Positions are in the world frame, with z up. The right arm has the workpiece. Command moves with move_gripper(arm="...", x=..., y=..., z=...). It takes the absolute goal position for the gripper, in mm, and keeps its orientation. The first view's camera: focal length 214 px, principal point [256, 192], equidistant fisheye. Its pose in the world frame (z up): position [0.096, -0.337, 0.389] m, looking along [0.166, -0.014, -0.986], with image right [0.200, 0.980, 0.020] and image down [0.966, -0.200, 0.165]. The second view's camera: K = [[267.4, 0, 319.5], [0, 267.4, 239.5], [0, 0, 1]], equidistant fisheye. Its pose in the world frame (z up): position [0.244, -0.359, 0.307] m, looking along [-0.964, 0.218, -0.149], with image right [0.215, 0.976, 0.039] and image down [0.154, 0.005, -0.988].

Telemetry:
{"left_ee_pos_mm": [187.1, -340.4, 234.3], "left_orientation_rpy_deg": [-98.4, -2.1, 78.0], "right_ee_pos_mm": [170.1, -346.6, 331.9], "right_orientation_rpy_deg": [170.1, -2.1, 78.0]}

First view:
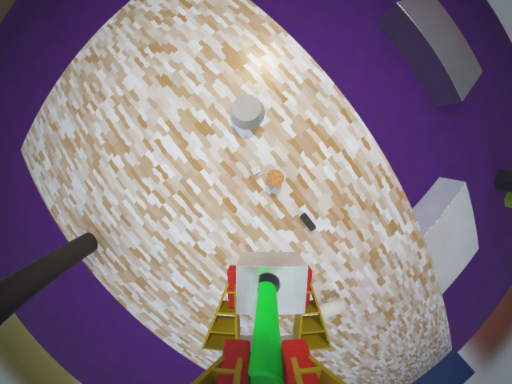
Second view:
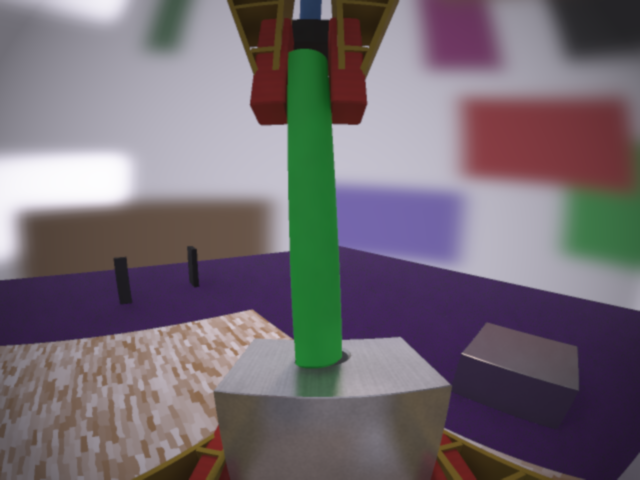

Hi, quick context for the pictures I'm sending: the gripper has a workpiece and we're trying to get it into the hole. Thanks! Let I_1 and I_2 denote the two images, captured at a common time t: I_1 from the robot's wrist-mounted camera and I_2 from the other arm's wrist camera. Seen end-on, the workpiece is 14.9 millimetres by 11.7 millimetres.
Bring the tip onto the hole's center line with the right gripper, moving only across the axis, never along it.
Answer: move_gripper(arm="right", x=166.2, y=-344.6, z=331.0)

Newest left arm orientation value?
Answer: [-98.4, -2.1, 78.0]

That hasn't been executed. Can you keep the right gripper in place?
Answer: move_gripper(arm="right", x=170.1, y=-346.6, z=331.9)
